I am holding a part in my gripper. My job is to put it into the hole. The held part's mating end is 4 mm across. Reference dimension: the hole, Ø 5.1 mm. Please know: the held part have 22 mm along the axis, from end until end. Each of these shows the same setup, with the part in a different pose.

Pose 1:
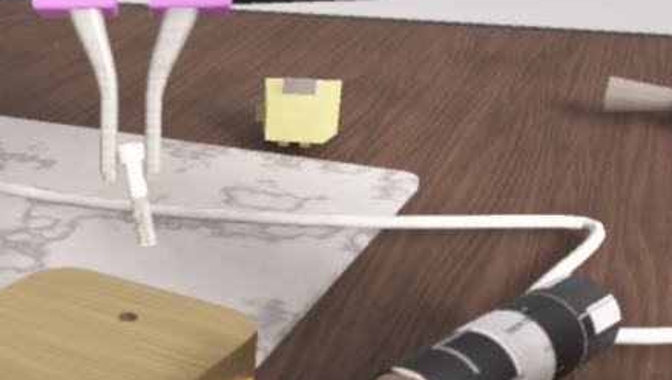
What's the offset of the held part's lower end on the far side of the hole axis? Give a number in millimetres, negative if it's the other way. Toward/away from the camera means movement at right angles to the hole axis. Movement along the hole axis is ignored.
-1.7

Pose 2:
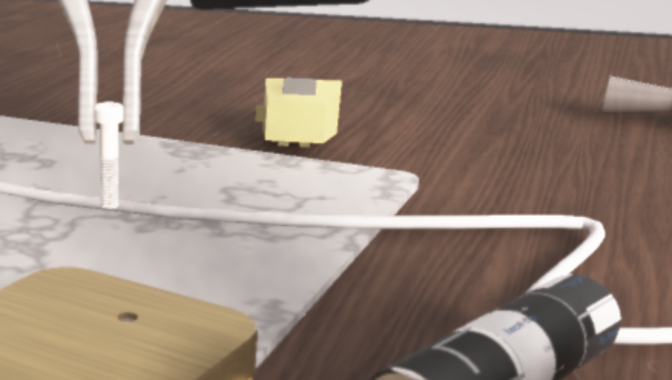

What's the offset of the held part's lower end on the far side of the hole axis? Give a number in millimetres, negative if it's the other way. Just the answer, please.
-0.2
